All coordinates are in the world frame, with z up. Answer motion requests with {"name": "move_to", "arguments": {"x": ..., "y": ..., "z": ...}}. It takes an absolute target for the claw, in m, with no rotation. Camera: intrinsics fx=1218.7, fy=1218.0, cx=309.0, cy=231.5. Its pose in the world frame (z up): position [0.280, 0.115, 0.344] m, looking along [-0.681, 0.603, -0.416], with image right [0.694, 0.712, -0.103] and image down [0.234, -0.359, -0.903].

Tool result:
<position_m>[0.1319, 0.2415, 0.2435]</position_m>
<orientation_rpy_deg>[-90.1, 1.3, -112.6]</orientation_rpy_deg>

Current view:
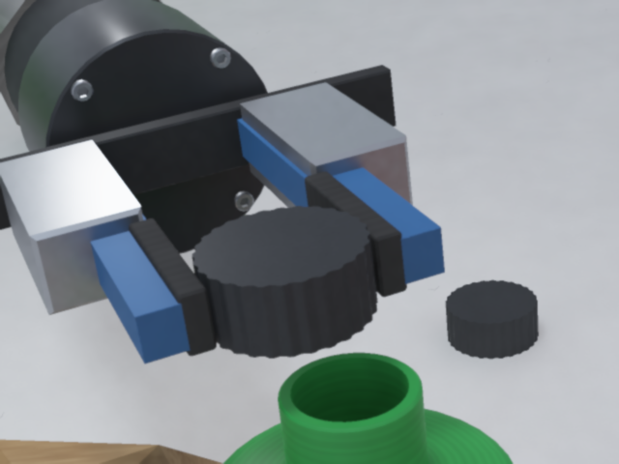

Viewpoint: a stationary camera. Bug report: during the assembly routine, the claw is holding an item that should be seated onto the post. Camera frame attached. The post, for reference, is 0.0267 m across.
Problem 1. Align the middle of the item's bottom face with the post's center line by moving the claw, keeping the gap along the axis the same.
{"name": "move_to", "arguments": {"x": 0.1448, "y": 0.2423, "z": 0.2435}}
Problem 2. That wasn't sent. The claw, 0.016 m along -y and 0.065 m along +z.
{"name": "move_to", "arguments": {"x": 0.1319, "y": 0.2255, "z": 0.3085}}
